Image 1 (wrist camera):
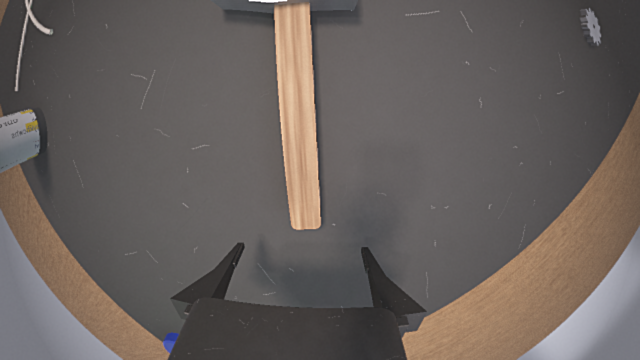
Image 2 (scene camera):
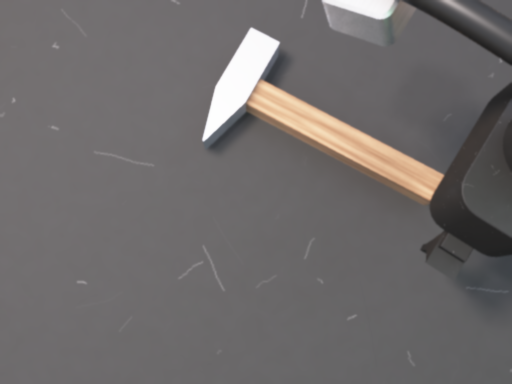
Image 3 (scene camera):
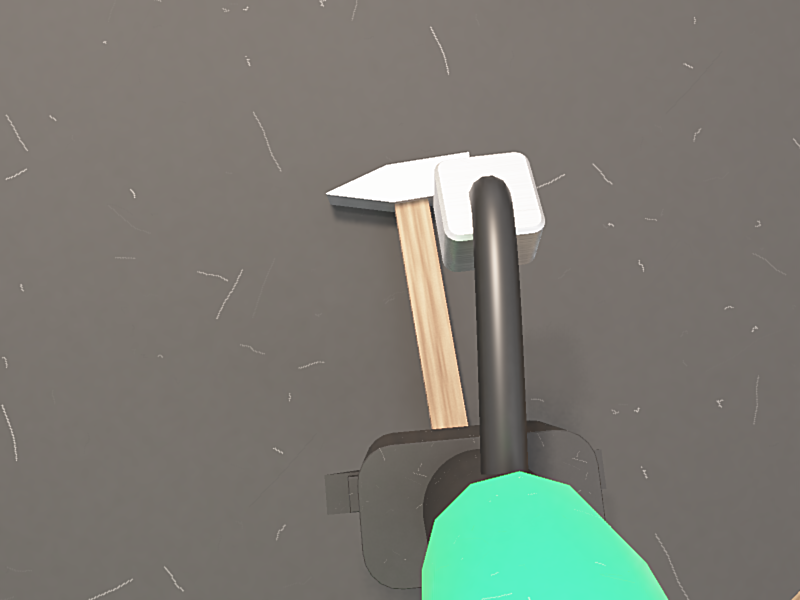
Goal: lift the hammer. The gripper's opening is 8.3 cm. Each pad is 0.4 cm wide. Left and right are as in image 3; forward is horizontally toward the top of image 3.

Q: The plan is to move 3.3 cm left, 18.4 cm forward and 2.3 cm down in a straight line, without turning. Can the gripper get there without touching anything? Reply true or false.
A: false
